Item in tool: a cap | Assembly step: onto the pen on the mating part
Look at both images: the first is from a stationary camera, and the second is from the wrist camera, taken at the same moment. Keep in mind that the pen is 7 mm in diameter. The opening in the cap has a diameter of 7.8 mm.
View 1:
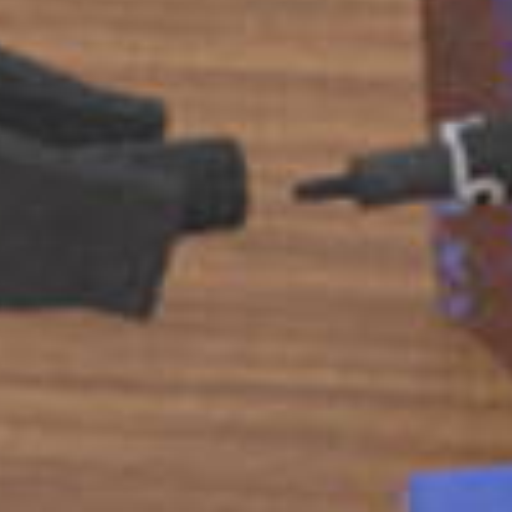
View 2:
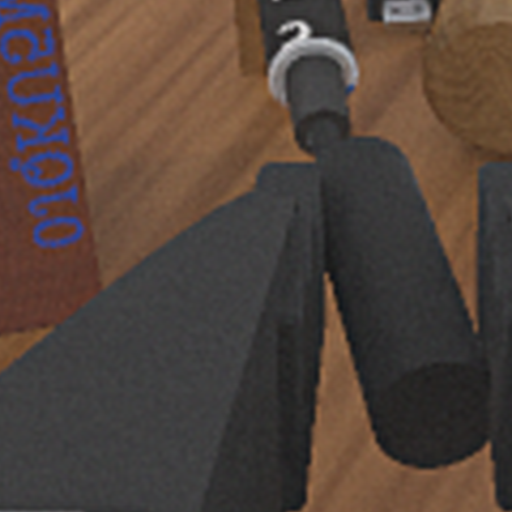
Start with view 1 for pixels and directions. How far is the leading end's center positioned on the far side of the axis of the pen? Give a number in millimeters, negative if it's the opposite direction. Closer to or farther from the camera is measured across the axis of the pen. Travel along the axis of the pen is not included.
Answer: -3.6
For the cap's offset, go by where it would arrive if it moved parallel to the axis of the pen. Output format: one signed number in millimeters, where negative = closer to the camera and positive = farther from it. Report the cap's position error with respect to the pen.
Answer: -3.6
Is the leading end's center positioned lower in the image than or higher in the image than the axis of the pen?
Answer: higher
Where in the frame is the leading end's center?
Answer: [235, 182]
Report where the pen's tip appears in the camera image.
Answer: [293, 194]
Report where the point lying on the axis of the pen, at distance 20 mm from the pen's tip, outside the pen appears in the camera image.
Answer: [122, 223]
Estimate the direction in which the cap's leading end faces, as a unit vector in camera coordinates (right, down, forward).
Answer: [0.92, -0.07, 0.38]
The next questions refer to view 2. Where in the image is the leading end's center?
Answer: [359, 182]
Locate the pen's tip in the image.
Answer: [330, 173]
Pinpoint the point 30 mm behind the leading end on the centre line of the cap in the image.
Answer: [417, 356]
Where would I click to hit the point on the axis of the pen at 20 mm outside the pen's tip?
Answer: [353, 294]
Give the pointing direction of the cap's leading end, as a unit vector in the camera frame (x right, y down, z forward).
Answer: [-0.19, -0.50, 0.84]
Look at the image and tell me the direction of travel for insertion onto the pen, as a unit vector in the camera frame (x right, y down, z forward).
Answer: [-0.14, -0.59, 0.80]
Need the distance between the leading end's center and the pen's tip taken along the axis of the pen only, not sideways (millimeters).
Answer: 7.1 mm
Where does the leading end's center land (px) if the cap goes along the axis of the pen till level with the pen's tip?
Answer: [351, 142]
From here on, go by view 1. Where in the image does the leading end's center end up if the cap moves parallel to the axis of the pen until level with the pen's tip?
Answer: [296, 172]
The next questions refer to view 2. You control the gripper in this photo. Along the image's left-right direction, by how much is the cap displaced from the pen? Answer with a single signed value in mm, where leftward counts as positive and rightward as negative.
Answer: -2.7 mm
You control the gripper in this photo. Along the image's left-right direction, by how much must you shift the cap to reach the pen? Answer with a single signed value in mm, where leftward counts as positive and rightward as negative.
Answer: +2.7 mm
